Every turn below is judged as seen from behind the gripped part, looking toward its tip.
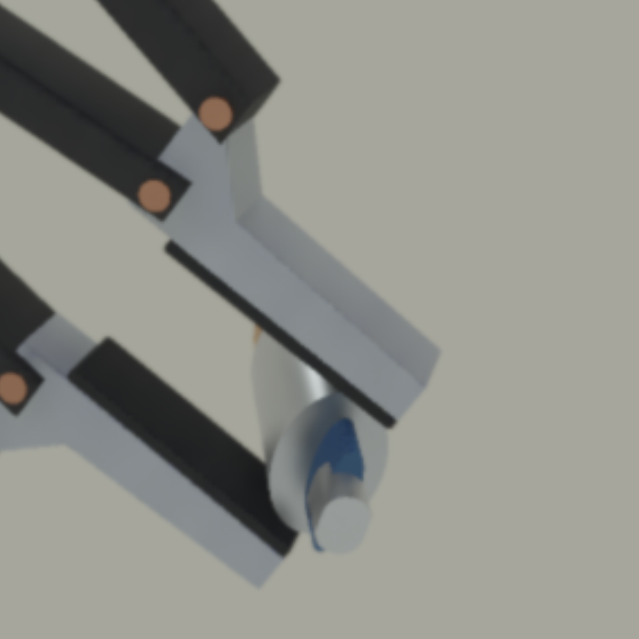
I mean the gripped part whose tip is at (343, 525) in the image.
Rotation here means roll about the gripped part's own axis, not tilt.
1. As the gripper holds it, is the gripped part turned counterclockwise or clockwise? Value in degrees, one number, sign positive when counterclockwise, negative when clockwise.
-18
